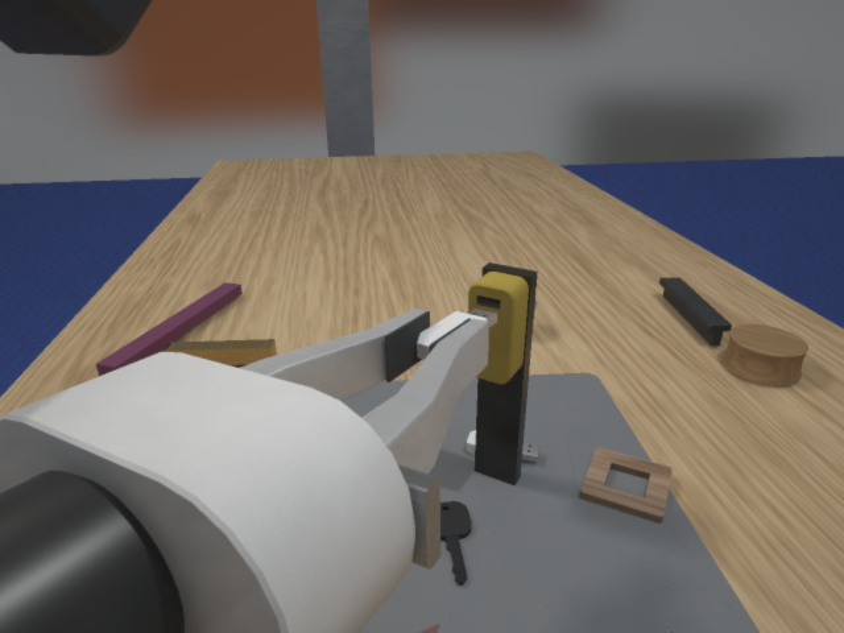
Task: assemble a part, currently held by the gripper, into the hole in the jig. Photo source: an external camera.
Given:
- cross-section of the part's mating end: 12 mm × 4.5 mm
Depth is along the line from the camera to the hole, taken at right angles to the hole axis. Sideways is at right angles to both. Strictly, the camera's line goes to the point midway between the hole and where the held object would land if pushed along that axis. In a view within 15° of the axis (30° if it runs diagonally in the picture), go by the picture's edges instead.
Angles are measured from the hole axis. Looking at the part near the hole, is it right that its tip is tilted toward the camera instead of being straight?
Yes
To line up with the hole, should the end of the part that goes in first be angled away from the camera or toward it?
away
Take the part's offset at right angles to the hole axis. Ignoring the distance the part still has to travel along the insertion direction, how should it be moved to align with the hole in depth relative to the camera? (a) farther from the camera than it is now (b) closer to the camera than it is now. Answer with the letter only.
a
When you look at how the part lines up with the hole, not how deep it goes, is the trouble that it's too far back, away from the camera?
No
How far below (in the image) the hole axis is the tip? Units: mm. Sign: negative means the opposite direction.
+3.8
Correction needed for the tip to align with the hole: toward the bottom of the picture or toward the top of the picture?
Up
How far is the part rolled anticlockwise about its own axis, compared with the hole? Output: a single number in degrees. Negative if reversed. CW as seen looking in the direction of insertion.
+4
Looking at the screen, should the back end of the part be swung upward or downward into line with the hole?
downward
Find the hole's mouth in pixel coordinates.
[488, 302]
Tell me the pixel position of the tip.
[486, 315]
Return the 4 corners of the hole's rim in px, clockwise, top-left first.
[476, 295], [500, 300], [500, 309], [476, 304]
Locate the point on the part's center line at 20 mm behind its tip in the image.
[461, 331]
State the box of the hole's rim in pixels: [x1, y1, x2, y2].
[476, 295, 500, 309]
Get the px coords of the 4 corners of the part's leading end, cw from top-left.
[475, 308], [497, 313], [497, 322], [475, 317]
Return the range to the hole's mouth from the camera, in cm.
28.1 cm
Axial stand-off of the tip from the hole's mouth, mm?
13.6 mm
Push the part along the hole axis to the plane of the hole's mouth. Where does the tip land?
[498, 304]
